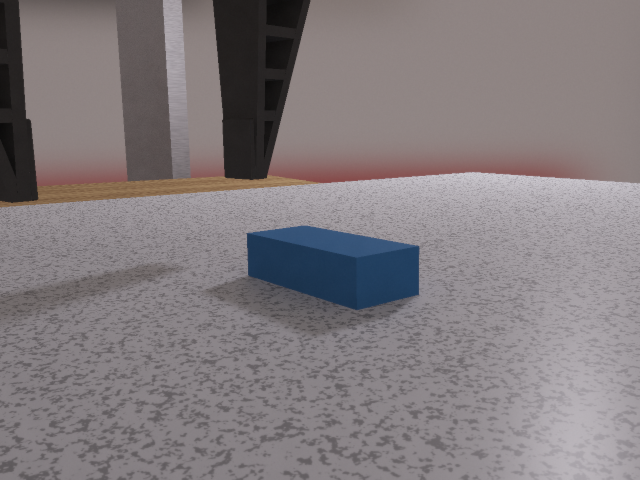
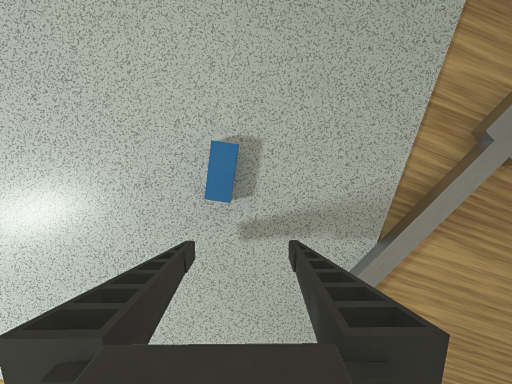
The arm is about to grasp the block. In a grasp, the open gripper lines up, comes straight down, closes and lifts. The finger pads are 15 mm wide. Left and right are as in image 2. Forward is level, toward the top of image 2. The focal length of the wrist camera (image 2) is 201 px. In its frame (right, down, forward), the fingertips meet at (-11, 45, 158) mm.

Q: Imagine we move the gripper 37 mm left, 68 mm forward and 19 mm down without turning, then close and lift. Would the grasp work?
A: Yes.
